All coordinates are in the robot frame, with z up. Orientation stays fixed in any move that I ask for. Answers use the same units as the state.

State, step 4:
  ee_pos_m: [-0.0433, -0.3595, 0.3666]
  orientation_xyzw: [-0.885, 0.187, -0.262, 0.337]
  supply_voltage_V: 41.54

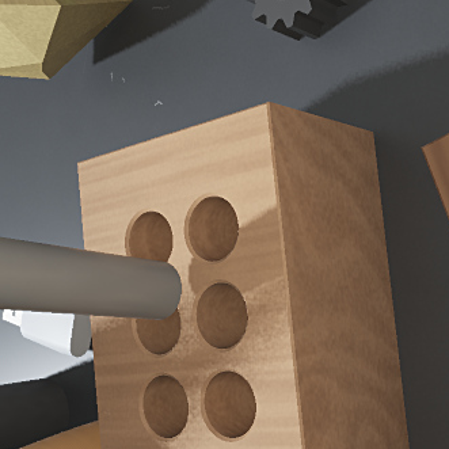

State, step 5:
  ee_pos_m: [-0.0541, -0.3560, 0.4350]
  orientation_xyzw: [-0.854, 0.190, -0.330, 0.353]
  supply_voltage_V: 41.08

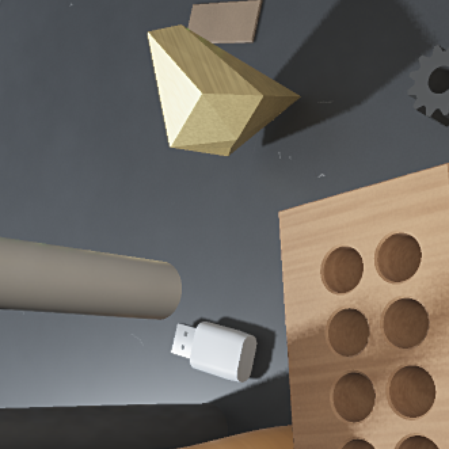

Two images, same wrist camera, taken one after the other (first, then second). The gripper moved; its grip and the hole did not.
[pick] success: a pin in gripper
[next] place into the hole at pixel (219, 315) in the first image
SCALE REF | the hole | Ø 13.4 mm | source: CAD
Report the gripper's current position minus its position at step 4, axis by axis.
[-0.0108, 0.0035, 0.0684]
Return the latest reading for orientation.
[-0.854, 0.190, -0.330, 0.353]
